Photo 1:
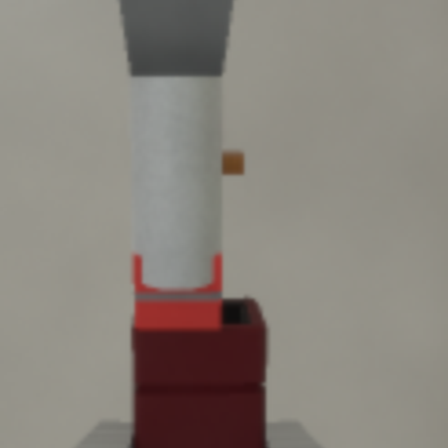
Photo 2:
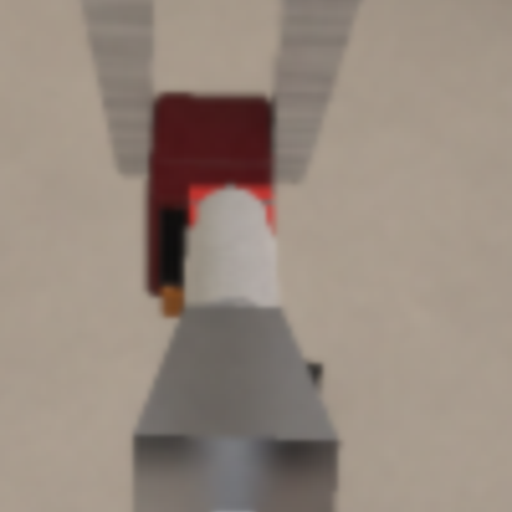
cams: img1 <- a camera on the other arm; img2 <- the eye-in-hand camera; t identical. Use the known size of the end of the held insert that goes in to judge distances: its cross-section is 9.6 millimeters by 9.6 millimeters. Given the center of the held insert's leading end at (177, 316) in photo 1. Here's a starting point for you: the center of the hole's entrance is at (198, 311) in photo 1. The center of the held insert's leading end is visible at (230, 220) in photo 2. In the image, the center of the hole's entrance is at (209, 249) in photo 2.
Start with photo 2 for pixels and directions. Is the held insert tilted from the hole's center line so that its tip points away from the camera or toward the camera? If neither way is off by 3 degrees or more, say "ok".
away
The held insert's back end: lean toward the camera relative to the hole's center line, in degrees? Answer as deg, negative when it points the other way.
7
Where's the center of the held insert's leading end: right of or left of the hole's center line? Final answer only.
right
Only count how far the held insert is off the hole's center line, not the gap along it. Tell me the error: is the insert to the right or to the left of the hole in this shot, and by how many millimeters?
To the right, 2.5 millimeters
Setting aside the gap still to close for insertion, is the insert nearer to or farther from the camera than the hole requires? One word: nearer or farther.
nearer
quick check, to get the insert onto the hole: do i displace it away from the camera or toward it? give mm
away from the camera, 4.8 mm
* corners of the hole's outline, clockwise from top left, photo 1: (153, 301), (240, 301), (246, 322), (151, 322)
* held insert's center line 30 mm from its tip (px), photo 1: (176, 55)
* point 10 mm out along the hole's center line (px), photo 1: (198, 229)
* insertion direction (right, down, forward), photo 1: [0.00, 0.99, 0.13]
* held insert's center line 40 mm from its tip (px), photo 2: (232, 431)
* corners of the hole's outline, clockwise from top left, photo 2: (164, 211), (255, 213), (253, 286), (164, 284)
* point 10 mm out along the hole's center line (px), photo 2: (208, 301)
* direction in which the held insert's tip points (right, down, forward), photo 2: [0.05, -0.38, 0.93]
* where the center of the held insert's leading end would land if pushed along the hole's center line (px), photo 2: (230, 217)
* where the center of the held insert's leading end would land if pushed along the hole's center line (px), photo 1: (177, 321)
